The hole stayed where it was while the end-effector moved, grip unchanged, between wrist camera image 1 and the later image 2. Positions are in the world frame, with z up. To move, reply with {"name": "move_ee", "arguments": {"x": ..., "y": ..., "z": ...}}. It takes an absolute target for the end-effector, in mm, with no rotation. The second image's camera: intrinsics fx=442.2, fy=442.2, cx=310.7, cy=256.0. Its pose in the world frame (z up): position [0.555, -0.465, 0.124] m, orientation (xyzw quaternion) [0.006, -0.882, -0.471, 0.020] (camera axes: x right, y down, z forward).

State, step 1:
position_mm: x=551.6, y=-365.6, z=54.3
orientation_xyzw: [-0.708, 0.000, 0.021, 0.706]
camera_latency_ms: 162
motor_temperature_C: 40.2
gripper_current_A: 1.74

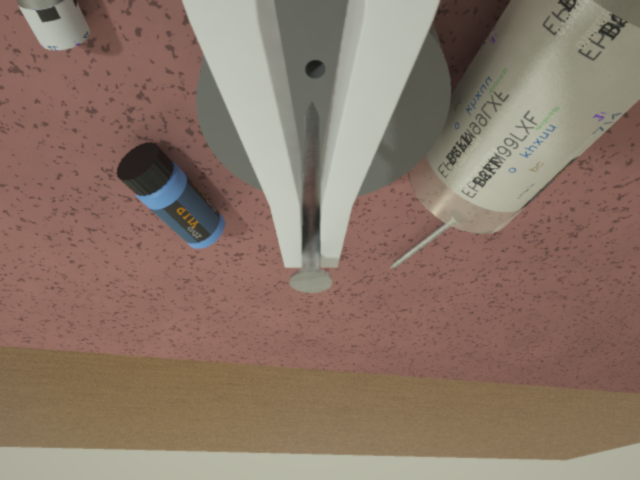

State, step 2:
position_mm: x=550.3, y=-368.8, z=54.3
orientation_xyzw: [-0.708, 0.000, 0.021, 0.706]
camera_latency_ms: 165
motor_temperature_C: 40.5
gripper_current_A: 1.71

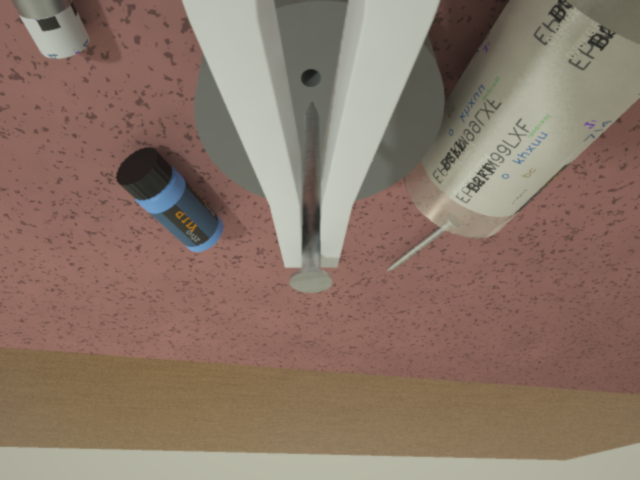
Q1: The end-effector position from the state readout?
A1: x=550.3, y=-368.8, z=54.3
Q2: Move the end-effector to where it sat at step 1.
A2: {"name": "move_ee", "arguments": {"x": 551.6, "y": -365.6, "z": 54.3}}
